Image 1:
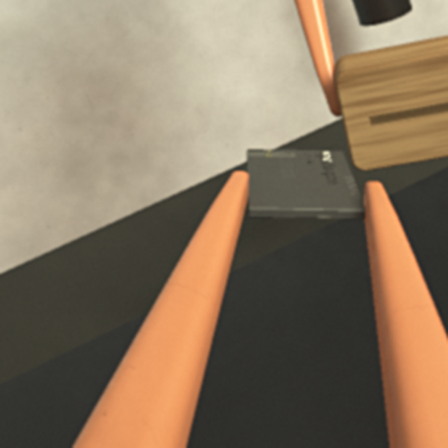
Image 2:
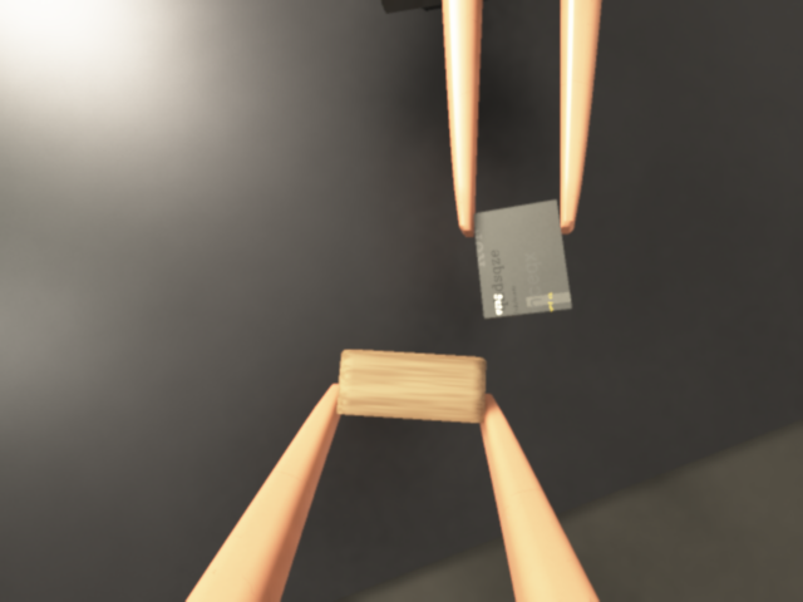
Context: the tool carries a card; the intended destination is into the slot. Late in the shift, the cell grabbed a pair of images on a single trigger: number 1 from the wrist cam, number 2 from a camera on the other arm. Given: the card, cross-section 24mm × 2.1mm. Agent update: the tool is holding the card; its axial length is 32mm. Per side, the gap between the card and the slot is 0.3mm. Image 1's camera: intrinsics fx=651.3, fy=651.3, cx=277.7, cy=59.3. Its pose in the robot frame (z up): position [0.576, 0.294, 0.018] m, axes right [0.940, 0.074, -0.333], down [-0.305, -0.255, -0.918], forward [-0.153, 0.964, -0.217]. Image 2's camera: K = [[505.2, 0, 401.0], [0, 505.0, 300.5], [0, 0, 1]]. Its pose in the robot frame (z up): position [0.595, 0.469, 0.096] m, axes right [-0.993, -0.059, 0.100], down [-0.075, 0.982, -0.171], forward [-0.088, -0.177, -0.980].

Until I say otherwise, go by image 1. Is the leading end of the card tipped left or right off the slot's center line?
Left
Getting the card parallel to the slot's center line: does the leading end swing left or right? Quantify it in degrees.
8° right
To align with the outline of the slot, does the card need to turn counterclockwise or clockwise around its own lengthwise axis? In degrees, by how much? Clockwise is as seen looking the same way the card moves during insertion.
16° counterclockwise
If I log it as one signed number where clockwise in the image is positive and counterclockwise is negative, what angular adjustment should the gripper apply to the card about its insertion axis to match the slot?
-16°
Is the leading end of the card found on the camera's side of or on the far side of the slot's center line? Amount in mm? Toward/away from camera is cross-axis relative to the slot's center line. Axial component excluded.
2.0 mm to the far side
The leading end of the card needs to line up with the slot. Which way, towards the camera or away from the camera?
Towards
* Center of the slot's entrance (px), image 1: (415, 113)
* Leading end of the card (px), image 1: (294, 153)
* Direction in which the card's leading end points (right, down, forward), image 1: [-0.06, -0.24, 0.97]
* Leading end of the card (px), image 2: (527, 314)
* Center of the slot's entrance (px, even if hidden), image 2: (410, 358)
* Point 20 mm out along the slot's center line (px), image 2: (414, 288)
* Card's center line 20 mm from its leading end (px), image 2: (518, 246)
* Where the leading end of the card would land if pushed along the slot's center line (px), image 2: (526, 365)
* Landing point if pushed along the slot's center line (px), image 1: (297, 132)
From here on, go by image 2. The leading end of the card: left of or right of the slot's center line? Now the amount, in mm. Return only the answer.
32.0 mm right
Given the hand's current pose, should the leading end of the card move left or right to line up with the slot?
Left
